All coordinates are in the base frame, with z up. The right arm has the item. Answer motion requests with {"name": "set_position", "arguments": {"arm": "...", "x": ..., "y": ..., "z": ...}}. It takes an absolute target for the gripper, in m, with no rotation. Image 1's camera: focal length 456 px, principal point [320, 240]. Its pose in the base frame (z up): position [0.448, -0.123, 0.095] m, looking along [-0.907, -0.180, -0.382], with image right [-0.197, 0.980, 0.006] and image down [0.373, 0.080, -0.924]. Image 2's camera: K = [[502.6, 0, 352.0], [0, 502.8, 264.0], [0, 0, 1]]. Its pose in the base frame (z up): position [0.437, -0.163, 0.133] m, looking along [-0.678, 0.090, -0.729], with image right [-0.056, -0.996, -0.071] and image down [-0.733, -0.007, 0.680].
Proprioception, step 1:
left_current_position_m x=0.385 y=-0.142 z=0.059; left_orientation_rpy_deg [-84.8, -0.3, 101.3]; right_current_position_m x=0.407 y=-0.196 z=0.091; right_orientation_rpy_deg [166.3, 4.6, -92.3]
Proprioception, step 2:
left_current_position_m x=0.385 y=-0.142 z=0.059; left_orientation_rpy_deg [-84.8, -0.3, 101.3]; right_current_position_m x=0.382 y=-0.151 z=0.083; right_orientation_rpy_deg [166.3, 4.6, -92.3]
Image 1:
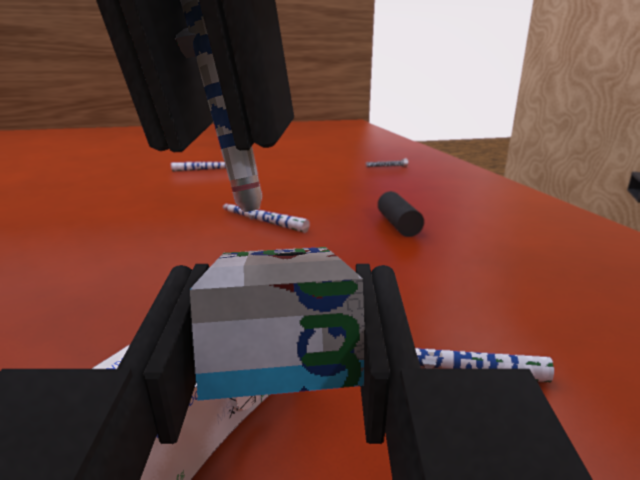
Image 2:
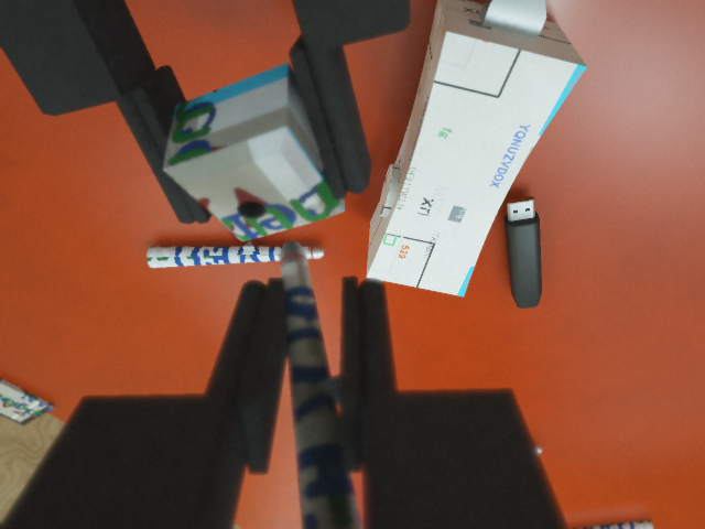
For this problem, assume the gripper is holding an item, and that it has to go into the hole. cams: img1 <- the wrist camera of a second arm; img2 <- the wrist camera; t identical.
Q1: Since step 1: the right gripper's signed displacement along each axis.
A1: x=-0.025 y=0.045 z=-0.008
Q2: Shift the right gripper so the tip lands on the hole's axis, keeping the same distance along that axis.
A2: {"name": "set_position", "arguments": {"arm": "right", "x": 0.383, "y": -0.145, "z": 0.084}}
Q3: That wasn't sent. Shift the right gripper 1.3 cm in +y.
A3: {"name": "set_position", "arguments": {"arm": "right", "x": 0.382, "y": -0.138, "z": 0.083}}
